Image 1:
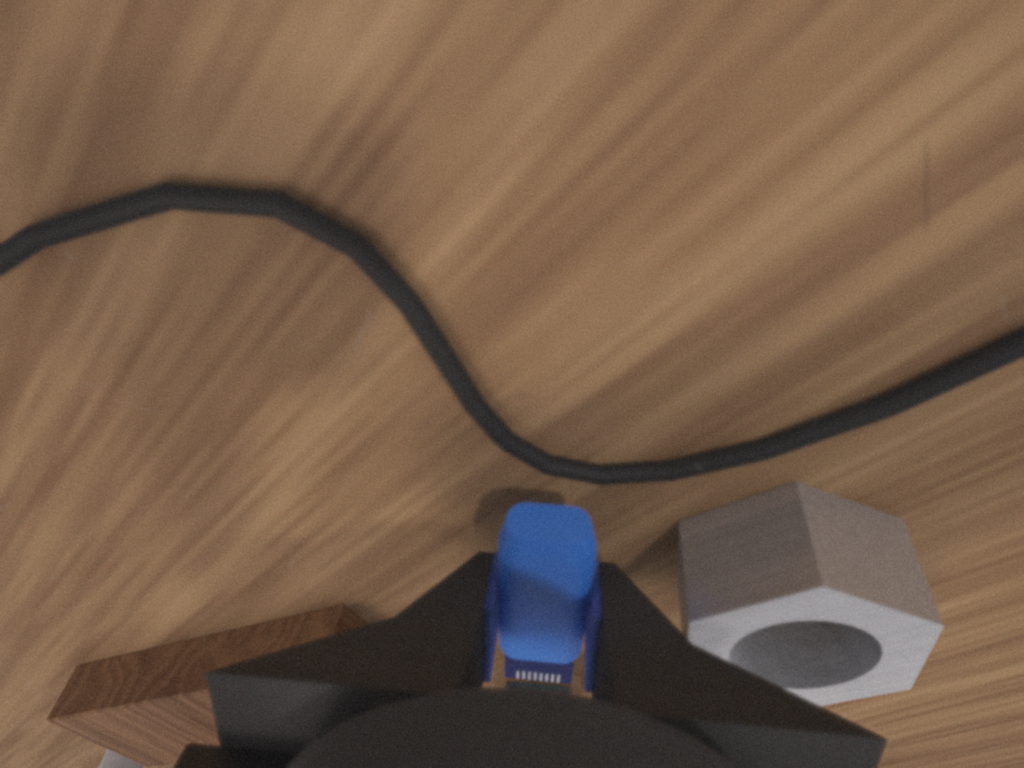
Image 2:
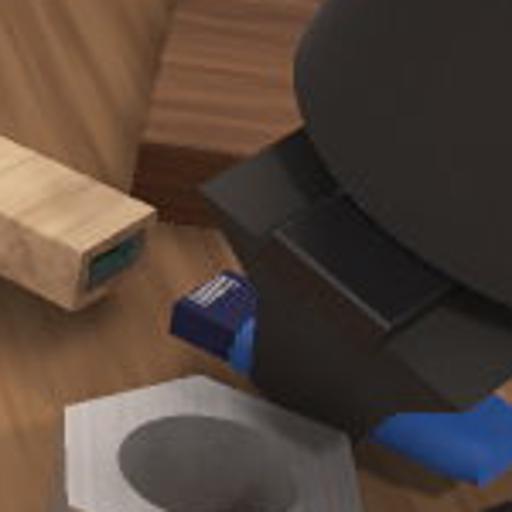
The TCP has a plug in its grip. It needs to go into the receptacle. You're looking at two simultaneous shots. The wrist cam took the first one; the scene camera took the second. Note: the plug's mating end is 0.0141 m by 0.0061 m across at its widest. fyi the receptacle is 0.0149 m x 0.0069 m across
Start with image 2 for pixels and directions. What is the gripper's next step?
It's lined up and straight, so slide it straight in.
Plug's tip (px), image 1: [538, 667]
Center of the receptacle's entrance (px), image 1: [537, 697]
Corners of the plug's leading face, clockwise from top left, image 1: [507, 650], [572, 656], [571, 684], [504, 678]
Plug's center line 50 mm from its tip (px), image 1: [548, 529]
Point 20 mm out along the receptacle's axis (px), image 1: [540, 657]
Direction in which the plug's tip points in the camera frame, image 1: [-0.01, 0.73, 0.68]
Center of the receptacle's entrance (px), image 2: [115, 260]
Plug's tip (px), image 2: [197, 300]
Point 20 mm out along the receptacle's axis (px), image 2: [221, 313]
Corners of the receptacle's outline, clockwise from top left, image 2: [89, 260], [146, 226], [139, 261], [83, 295]
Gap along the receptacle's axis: 16 mm
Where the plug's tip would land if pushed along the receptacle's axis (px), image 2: [115, 260]
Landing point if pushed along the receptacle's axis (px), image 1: [536, 697]
